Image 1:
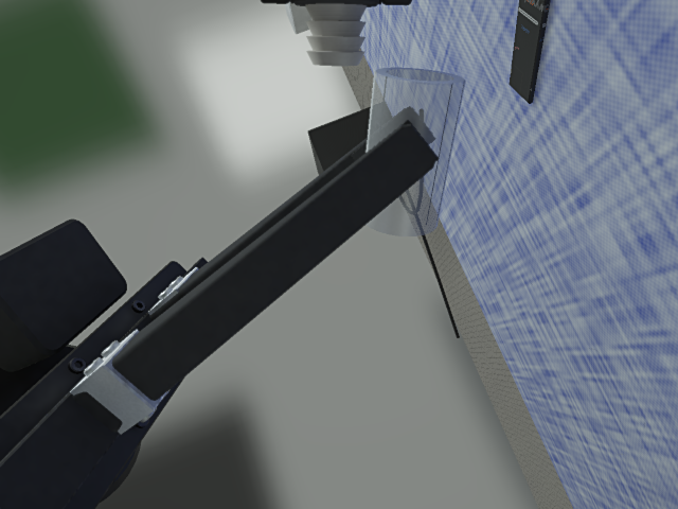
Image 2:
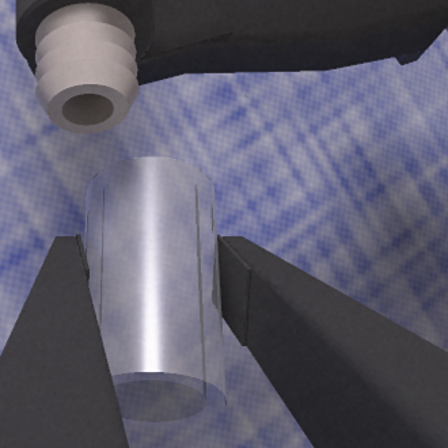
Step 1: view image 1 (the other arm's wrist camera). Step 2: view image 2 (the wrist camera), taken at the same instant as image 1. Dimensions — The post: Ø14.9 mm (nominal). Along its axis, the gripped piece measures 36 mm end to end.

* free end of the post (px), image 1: x=335, y=64
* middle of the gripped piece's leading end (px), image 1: x=419, y=74
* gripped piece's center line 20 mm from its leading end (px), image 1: x=407, y=159
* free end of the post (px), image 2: x=87, y=109
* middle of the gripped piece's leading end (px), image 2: x=150, y=194
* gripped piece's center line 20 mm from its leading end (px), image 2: x=150, y=302
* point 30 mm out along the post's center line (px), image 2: x=95, y=301
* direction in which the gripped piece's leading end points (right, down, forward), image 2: [0.07, -0.84, 0.53]
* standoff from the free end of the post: 1.1 mm
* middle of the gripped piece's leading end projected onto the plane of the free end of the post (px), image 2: x=149, y=188
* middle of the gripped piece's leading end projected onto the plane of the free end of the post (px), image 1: x=420, y=69
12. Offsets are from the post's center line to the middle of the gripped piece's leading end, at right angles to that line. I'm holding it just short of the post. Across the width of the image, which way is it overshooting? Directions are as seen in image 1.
To the right.
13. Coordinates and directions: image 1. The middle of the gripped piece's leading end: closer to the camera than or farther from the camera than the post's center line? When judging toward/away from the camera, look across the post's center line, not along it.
closer
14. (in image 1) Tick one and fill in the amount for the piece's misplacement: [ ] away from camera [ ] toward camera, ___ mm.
Toward camera, 13.1 mm
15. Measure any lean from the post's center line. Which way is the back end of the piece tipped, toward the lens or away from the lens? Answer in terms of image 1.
Away from the lens
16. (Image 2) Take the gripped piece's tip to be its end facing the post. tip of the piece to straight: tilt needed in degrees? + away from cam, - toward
-5°
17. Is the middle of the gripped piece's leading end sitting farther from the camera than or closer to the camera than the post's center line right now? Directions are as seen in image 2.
farther
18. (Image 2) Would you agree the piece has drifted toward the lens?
No
